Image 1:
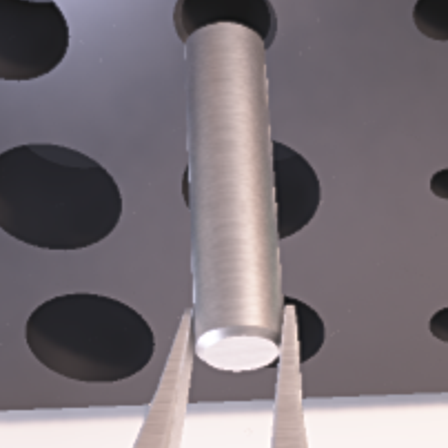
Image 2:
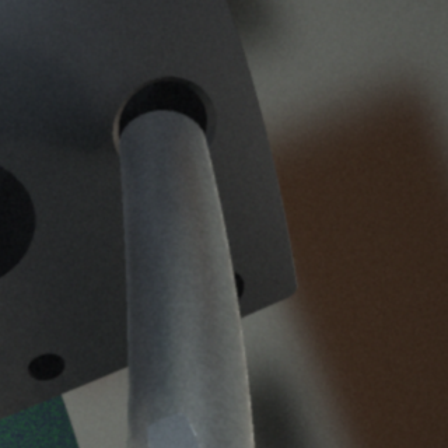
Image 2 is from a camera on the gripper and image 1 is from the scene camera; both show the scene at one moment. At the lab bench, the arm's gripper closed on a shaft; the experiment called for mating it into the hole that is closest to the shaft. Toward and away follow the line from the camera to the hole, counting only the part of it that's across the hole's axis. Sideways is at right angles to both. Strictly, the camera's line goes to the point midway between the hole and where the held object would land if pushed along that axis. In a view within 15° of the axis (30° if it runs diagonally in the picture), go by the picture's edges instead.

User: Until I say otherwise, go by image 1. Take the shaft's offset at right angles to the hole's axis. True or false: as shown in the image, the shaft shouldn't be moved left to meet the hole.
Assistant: False
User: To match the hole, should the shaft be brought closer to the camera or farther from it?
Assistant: Closer
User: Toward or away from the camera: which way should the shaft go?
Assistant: Toward the camera
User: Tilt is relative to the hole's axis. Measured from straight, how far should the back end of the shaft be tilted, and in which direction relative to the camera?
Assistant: 15°, toward the camera
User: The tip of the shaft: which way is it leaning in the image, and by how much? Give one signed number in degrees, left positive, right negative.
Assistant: 9°
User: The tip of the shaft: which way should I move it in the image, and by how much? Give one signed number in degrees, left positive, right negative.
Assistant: -9°
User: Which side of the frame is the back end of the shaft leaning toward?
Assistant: Right
